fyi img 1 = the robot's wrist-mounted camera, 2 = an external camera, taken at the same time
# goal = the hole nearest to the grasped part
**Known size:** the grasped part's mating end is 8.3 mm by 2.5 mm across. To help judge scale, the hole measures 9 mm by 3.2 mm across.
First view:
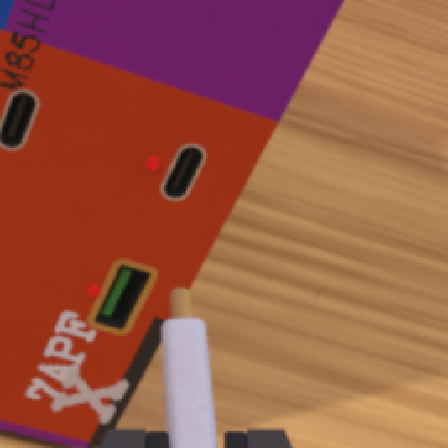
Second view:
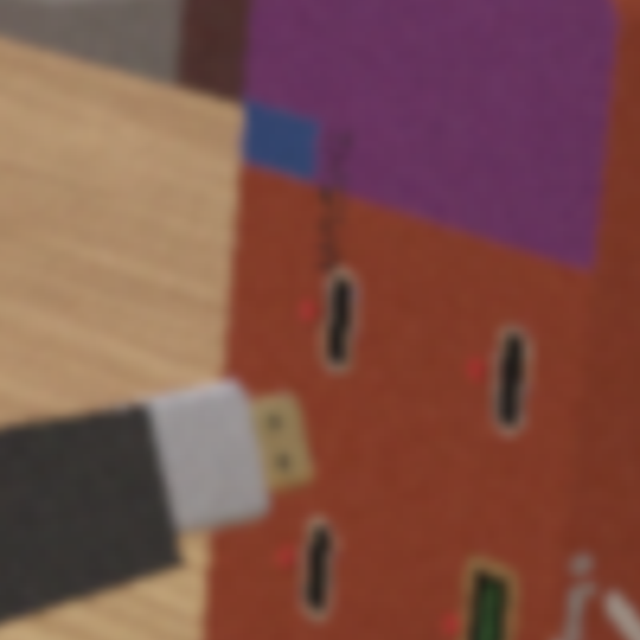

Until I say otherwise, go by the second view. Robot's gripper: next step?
Swing the grasped part's tail end 2.9° up in the image and 2.5° away from the camera, pivoting on its tip. Twist it 21.9° clockwise, as seen from its tail end. Move the grasped part 2.5 mm up in the image and 0.8 mm toward the camera. Then guide it straight in.
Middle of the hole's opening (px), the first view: (183, 172)
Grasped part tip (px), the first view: (179, 309)
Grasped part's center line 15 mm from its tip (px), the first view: (187, 401)
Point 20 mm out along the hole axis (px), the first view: (186, 268)
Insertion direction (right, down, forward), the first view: [-0.02, -0.71, 0.71]
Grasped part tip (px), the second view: (297, 439)
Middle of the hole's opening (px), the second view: (511, 380)
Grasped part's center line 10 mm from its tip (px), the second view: (213, 457)
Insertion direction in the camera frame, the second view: [0.86, -0.12, 0.50]
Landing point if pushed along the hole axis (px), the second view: (509, 408)
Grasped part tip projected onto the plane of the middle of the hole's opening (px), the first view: (177, 187)

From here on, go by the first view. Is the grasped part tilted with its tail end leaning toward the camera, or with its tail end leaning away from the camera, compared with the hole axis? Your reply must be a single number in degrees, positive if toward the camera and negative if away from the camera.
-3.1
